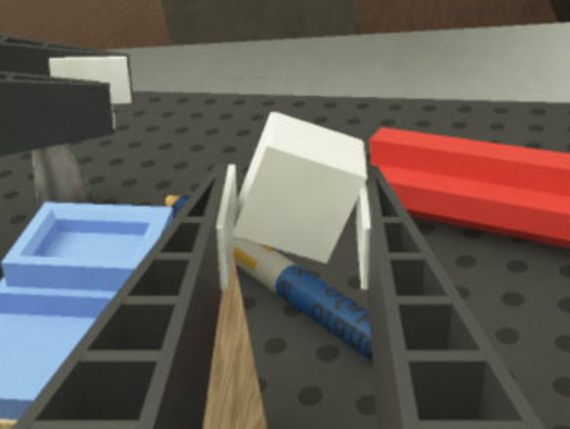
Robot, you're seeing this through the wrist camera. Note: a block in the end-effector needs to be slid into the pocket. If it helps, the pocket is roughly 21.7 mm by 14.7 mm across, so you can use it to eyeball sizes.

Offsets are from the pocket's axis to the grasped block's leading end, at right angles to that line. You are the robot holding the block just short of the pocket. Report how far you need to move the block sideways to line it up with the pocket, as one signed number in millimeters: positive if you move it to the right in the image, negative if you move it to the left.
-39.4 mm
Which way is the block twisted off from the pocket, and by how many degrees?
Counterclockwise, 4°
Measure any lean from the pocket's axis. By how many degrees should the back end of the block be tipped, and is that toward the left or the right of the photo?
19°, toward the left.
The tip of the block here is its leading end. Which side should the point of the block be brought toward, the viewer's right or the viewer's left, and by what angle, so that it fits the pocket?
The viewer's right, 19°
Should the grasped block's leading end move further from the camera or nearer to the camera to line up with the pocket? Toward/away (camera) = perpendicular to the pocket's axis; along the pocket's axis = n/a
further
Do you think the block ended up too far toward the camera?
Yes
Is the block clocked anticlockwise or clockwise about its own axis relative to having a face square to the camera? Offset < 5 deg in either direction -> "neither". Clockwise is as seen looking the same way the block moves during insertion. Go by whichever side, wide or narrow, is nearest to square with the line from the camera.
anticlockwise
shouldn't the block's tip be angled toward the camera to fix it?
yes
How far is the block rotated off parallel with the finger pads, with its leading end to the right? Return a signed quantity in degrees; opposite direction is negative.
-20
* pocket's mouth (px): x=91, y=233
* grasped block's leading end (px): x=280, y=232
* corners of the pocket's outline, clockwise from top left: x=55, y=213, x=149, y=216, x=130, y=255, x=29, y=251
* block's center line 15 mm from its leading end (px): x=304, y=175
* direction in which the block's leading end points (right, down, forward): [-0.35, 0.83, 0.44]
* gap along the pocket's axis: 3.6 mm
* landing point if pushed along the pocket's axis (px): x=280, y=246
